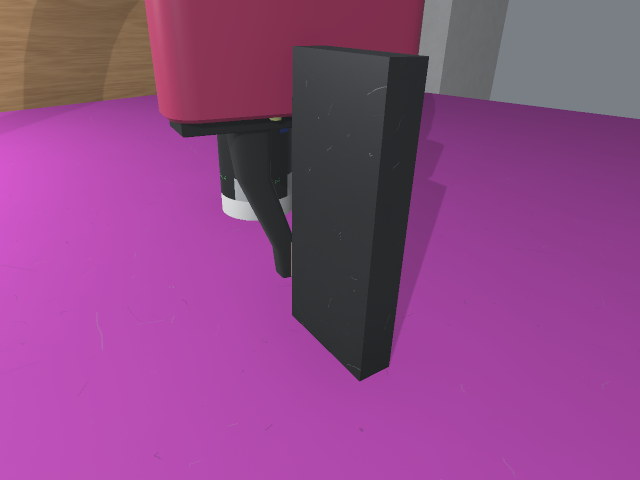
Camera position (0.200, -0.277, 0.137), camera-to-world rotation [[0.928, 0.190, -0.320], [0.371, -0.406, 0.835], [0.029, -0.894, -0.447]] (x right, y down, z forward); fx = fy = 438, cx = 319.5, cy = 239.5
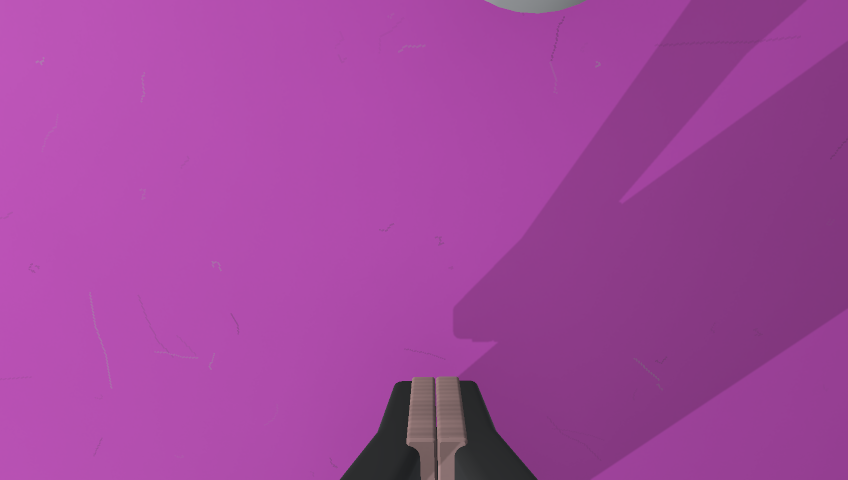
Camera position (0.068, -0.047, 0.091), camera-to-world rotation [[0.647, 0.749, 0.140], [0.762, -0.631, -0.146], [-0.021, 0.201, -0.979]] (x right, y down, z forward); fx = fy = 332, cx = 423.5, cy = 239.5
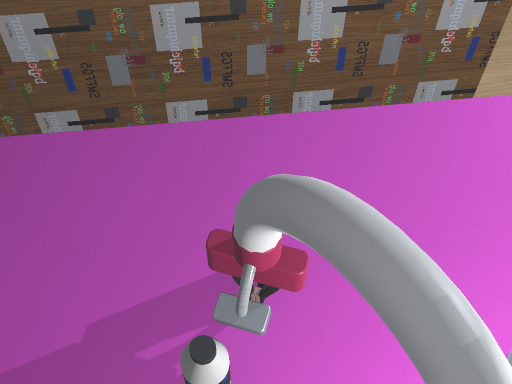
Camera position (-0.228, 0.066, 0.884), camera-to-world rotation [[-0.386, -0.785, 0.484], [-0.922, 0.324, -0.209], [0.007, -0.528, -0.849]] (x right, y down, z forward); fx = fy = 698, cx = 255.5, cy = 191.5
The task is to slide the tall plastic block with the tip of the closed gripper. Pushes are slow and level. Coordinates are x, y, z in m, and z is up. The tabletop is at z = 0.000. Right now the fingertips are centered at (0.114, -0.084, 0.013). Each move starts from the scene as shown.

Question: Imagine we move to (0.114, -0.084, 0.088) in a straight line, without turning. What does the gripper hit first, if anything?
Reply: Nothing

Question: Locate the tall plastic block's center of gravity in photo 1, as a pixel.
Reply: (344, 217)

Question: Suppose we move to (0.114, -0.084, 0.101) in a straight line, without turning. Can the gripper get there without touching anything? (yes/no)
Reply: yes

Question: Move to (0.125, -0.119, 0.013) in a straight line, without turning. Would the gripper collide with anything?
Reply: Yes
